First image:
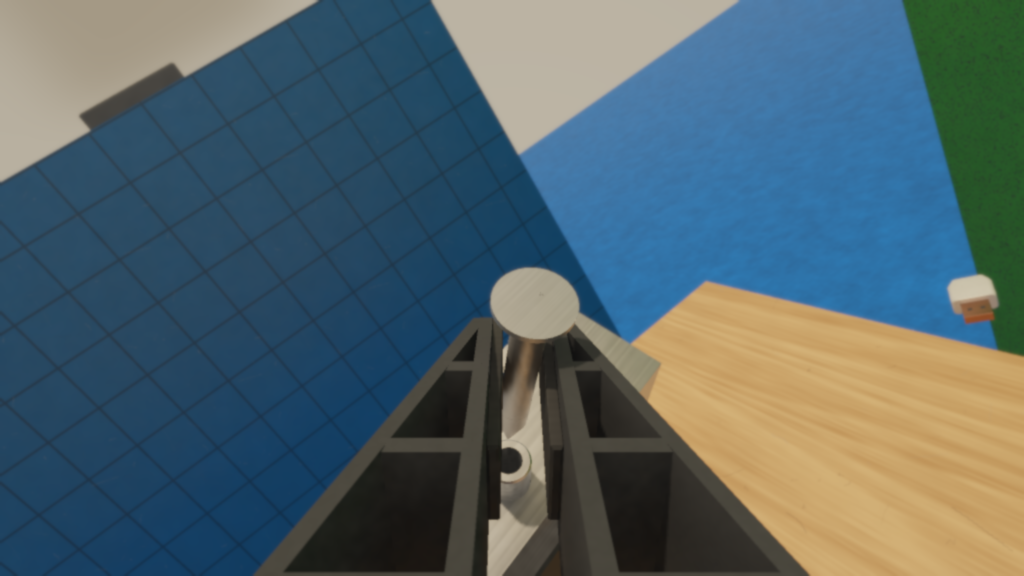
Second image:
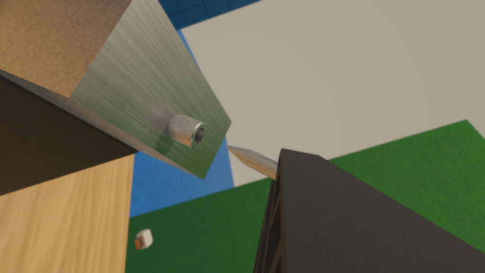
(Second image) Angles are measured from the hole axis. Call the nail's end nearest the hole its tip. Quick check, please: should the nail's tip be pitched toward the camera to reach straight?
No

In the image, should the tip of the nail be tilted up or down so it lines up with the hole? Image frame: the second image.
down
